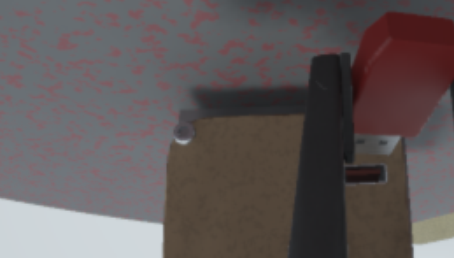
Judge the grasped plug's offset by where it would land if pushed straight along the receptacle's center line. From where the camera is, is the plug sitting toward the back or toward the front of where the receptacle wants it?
back
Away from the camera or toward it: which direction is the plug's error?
Away from the camera.
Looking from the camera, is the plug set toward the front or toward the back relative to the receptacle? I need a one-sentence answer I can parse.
It is set toward the back.
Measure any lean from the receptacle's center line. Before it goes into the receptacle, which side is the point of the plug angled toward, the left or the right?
It's angled toward the left.
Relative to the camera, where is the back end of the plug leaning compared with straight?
Away from the camera
